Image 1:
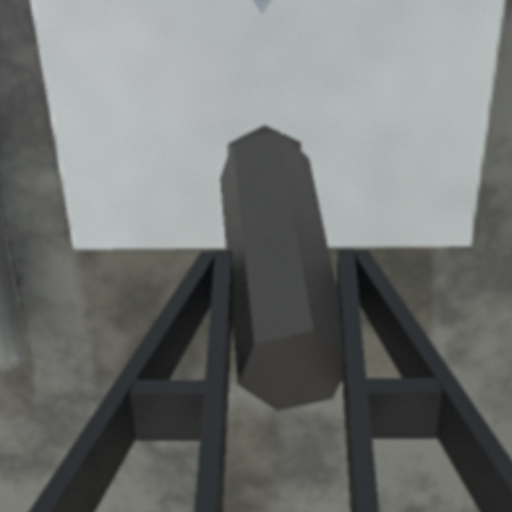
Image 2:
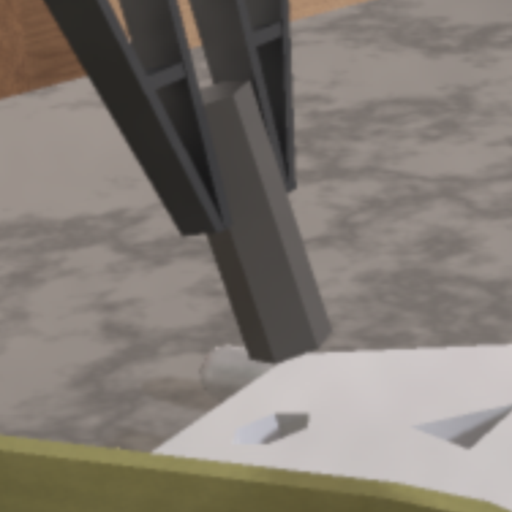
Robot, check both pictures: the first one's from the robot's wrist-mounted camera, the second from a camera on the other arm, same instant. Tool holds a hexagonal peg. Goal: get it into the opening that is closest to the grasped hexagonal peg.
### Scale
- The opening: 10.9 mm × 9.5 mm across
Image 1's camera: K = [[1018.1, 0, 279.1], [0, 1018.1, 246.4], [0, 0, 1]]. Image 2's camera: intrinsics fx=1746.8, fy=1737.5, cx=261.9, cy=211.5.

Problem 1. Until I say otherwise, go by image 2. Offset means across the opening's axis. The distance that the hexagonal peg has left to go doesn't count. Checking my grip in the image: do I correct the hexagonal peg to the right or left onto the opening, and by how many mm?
Left, 4.9 mm
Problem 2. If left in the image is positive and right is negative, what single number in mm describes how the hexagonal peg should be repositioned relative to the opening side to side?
+4.9 mm
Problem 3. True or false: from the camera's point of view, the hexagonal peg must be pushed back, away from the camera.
True
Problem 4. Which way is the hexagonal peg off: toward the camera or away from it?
Toward the camera, 4.1 mm.
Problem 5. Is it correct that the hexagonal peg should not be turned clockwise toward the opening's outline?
Yes
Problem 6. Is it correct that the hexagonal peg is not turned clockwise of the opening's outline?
No
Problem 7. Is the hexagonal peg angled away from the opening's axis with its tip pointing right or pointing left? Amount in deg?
3.5° right
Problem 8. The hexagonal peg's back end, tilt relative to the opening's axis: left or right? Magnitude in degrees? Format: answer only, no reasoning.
3.5° left
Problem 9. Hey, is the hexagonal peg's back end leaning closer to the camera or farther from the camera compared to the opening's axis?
Closer
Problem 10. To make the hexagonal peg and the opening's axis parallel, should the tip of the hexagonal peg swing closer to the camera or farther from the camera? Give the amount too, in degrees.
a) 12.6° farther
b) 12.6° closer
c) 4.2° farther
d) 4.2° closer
d
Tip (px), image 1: [264, 168]
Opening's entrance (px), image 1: [265, 161]
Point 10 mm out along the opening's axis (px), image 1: [264, 209]
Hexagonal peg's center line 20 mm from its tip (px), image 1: [281, 283]
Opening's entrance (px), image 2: [271, 428]
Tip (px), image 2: [291, 345]
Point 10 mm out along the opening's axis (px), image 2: [250, 352]
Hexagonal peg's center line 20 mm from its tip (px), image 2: [238, 191]
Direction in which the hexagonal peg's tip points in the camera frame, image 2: [0.31, 0.91, 0.27]
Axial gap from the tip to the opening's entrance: 10.8 mm
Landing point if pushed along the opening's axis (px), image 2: [313, 428]
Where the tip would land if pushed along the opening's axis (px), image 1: [265, 118]
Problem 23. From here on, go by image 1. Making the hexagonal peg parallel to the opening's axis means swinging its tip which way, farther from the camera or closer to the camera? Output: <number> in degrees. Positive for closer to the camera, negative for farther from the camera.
0.0
